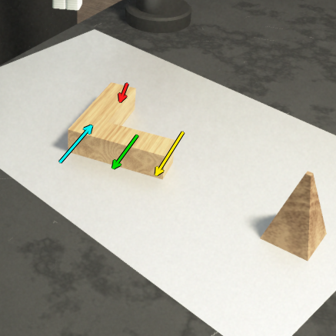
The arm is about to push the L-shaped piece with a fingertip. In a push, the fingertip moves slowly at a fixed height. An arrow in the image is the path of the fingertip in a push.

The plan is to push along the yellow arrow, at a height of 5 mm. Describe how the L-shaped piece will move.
It slides, and turns clockwise by about 30° (seen from above).
